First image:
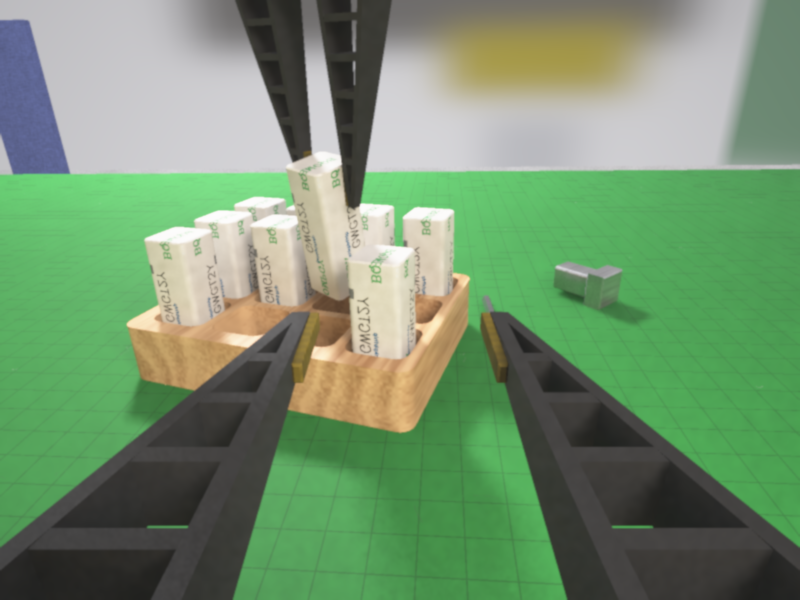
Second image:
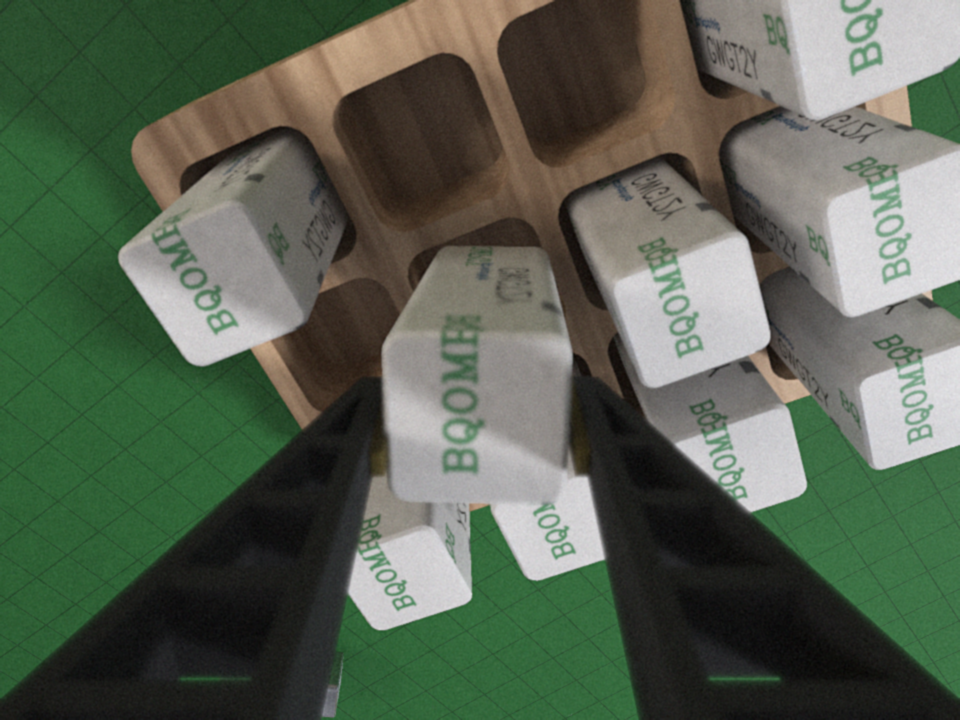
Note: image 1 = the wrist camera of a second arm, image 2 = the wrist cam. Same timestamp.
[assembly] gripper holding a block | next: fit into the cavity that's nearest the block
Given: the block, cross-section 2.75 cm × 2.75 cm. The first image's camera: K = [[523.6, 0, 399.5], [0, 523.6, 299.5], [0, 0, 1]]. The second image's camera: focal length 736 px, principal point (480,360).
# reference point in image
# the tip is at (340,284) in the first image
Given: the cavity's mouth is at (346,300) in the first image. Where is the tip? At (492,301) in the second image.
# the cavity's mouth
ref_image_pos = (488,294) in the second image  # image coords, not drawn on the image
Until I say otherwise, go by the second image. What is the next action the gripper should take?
Tilt the block's back end 3° to the right and 11° further from the camera, pivoting on its tip. Turn it 22° anticlockwise, as seen from its back end. Move the block 3 mm further from the camera. Then guide it straight in.
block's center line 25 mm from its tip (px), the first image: (334,249)
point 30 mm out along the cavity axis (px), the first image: (343,255)
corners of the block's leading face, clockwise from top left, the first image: (311,287), (341,269), (370,281), (340,301)
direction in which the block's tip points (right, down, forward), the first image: [0.08, 0.82, 0.57]
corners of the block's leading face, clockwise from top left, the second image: (439,248), (546,249), (542,352), (440,350)
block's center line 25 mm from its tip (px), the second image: (488,328)
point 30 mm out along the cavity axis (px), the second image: (493,346)
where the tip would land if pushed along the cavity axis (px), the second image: (490,283)
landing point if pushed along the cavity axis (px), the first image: (342,302)
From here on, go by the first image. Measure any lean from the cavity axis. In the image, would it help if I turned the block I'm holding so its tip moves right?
No
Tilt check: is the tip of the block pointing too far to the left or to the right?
right
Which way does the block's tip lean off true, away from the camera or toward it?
Away
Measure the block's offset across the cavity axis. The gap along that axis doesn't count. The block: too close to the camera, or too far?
Too close
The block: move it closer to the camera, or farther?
Farther
